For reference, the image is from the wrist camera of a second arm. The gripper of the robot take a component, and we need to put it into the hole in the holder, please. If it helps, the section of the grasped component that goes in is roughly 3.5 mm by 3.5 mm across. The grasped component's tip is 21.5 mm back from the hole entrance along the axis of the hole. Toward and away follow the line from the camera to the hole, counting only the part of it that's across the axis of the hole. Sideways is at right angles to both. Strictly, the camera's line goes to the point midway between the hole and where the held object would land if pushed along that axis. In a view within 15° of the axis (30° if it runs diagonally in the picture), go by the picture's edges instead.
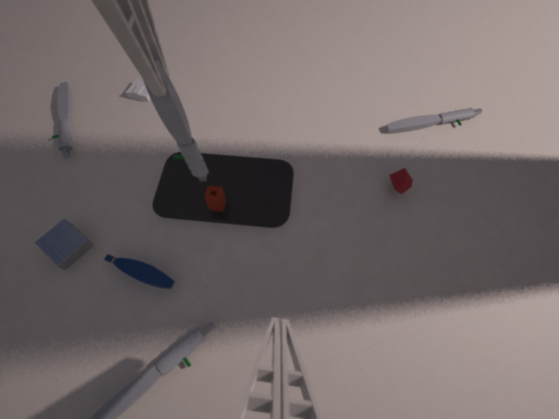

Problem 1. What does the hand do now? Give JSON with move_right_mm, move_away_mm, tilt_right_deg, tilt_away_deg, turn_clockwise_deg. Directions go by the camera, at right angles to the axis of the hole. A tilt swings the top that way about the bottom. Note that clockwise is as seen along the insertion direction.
{"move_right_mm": 2.3, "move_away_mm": 2.8, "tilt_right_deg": 2, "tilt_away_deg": 1, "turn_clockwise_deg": 6}
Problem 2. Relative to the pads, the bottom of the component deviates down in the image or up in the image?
Up
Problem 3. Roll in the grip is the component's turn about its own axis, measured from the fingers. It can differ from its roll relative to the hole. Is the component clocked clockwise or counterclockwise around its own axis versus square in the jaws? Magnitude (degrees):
Hard to tell from this view: somewhere between 9 deg clockwise and 41 deg counterclockwise. I'd look again from closer, or from another side.
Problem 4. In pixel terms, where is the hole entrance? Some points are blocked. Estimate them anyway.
(213, 193)
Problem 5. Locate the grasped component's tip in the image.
(204, 180)
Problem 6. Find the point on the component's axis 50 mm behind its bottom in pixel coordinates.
(177, 123)
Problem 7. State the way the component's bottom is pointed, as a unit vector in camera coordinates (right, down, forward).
[0.02, 0.42, 0.91]
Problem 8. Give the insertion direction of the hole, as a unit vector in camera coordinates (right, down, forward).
[0.00, 0.45, 0.90]
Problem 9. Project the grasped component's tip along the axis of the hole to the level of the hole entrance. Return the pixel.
(211, 197)
